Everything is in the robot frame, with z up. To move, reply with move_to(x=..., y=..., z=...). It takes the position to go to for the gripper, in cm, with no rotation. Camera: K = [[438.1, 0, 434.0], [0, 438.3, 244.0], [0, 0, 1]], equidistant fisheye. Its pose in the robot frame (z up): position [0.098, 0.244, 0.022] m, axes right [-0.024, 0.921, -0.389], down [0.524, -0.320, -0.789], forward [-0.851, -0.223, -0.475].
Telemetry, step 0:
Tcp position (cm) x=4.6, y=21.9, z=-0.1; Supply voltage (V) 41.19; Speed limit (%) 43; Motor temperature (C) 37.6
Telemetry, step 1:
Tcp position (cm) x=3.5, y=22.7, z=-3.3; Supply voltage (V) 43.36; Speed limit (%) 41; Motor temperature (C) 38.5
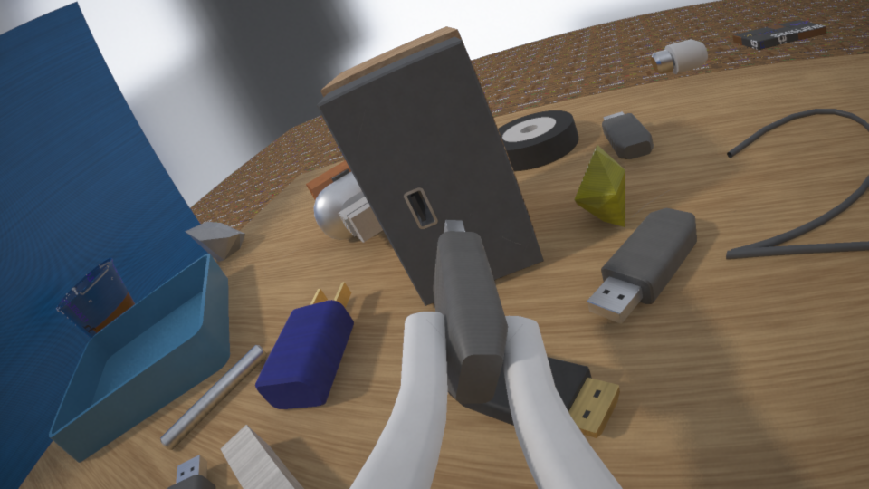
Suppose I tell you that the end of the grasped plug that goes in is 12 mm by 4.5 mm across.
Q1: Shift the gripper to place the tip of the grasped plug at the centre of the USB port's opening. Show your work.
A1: Now at x=3.5, y=22.7, z=-3.3
Move by x=-2.6, y=-1.0, z=0.0
x: 3.5 - 2.6 = 0.9
y: 22.7 - 1.0 = 21.7
z: -3.3 + 0.0 = -3.3
Answer: move_to(x=0.9, y=21.7, z=-3.3)
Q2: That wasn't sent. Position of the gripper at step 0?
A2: x=4.6, y=21.9, z=-0.1
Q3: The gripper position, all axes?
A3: x=3.5, y=22.7, z=-3.3
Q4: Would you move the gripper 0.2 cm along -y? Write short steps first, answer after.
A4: Now at x=3.5, y=22.7, z=-3.3
Move by x=0.0, y=-0.2, z=0.0
x: 3.5 + 0.0 = 3.5
y: 22.7 - 0.2 = 22.5
z: -3.3 + 0.0 = -3.3
Answer: move_to(x=3.5, y=22.5, z=-3.3)
